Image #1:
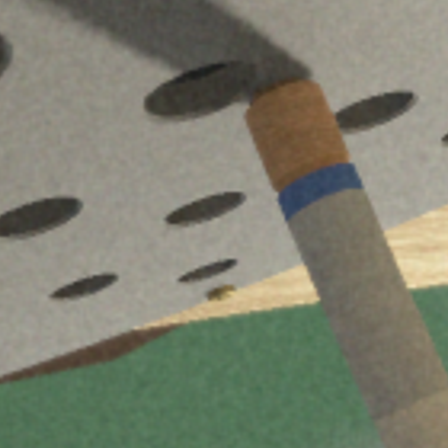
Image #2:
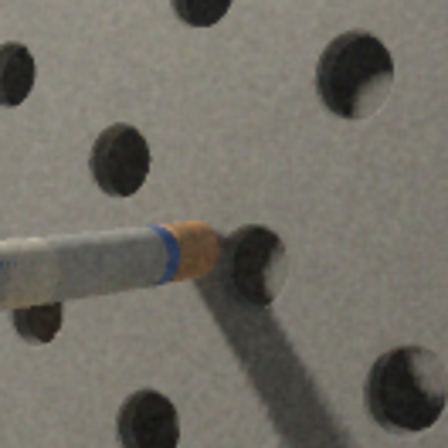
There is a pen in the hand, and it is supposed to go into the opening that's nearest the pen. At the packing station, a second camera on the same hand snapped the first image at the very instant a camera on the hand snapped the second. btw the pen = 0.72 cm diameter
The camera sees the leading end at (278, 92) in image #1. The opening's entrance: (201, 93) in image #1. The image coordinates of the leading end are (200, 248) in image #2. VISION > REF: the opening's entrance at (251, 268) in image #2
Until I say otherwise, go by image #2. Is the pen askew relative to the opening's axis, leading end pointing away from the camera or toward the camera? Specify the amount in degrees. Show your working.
Leading end at (200, 248)
30 mm back along its center line: (31, 272)
If it were straight, that would be at (43, 258)
The difference has a component of 12.8 px away from the camera
At about 7.09 px/mm, that's 12.8 / 7.09 = 1.8 mm
Its rear end leans asin(1.8 / 30) = 3° that way, so its leading end points toward the camera
Answer: toward, 3°
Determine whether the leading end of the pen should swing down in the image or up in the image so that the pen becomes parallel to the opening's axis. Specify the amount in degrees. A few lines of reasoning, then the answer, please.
Leading end at (200, 248)
30 mm back along its center line: (31, 272)
If it were straight, that would be at (43, 258)
The difference has a component of 13.2 px down in the image
At about 9.47 px/mm, that's 13.2 / 9.47 = 1.4 mm
Its rear end leans asin(1.4 / 30) = 3° that way, so its leading end points up in the image
Answer: down, 3°
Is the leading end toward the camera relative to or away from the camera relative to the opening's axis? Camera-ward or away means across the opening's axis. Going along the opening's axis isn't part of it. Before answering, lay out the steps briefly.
Image #2: leading end at (200, 248), opening at (251, 268)
Image #1: leading end at (278, 92), opening at (201, 93)
Let g be the gap along the axis, d the offset away from image #2's camera, and s the offset downward in image #2
s ≈ -3.1 mm
In image #2 it looks 6.4 mm out along the axis: 0.5 g + 0.87 d + 0.02 s = 6.4
In image #1 it looks 2.0 mm out along the axis: 0.93 g + 0.08 d - 0.36 s = 2.0
Solving: g = 0.3 mm, d = 7.2 mm
Answer: away
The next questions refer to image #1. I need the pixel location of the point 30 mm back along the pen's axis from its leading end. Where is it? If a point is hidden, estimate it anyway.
(415, 409)
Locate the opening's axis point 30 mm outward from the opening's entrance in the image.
(318, 443)
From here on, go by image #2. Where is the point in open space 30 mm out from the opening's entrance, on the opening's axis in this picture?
(100, 285)
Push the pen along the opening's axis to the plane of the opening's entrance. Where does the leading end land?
(201, 248)
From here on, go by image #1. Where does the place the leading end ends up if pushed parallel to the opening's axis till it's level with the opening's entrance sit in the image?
(277, 89)
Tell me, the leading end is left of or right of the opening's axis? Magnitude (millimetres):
right, 6.3 mm
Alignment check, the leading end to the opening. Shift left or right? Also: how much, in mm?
left, 6.3 mm
